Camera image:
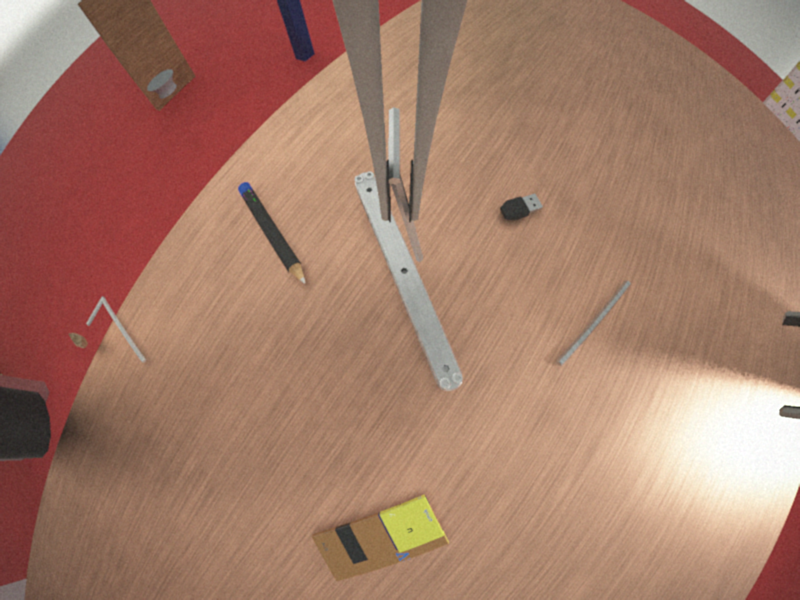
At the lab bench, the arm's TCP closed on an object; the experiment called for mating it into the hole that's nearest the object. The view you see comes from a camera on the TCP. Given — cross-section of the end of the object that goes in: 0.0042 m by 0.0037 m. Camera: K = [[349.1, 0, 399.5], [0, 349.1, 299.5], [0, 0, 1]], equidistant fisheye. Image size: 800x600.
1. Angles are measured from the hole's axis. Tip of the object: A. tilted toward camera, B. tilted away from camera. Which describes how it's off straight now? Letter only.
B
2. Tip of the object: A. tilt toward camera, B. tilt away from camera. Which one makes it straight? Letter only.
A
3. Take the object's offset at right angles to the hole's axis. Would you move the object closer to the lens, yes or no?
No
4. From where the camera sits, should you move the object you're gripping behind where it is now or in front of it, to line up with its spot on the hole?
Behind
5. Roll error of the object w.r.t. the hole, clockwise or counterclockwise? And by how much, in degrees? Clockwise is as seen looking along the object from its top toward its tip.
Can't tell exactly from this view: probably between 53.0° clockwise and 18.0° clockwise. I'd look again from closer, or from another side.
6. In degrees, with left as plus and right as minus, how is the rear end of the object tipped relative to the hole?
+6.3°
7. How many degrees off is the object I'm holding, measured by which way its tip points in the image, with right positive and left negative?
6.3°
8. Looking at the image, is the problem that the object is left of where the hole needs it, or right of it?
It's right of it.
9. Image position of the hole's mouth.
[404, 270]
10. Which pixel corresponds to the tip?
[419, 258]
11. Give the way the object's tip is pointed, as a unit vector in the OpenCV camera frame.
[0.15, 0.21, 0.97]
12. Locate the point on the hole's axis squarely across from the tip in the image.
[403, 256]
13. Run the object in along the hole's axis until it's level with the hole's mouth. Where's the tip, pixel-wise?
[419, 272]
